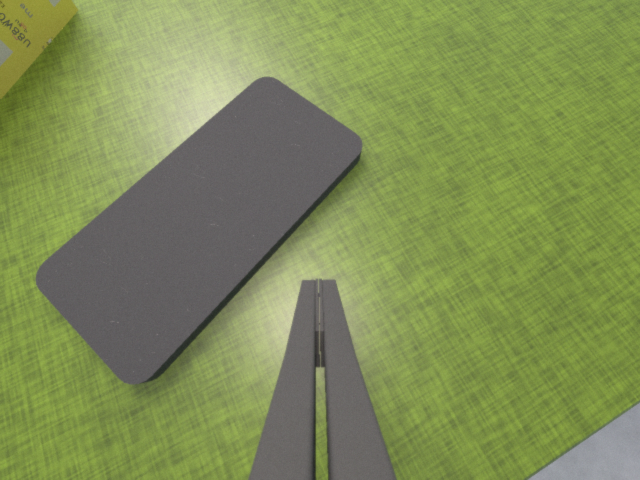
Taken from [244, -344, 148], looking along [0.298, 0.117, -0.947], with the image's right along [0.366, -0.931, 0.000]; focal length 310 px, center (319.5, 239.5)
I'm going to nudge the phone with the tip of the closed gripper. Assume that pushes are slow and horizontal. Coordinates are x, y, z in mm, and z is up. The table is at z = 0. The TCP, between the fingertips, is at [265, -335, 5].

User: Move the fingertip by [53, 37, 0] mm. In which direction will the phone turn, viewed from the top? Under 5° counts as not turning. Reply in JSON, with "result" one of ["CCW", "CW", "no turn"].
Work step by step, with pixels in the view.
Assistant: The push goes from [318, 292] to [290, 172].
In the view, it goes mostly up.
The center of mass is at [214, 208].
The push's line passes right of the center of mass.
Pushing up, right of the center of mass, turns it counterclockwise.
Answer: {"result": "CCW"}
